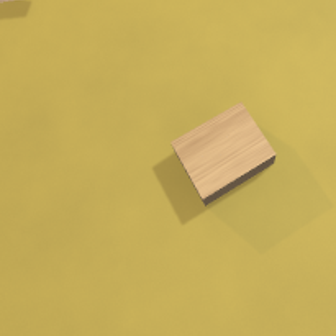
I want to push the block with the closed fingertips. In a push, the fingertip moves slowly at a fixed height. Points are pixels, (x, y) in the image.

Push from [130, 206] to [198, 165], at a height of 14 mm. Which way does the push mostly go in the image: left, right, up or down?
right

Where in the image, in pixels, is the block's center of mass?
[223, 153]

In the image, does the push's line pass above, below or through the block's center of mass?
Through it

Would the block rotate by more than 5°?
No
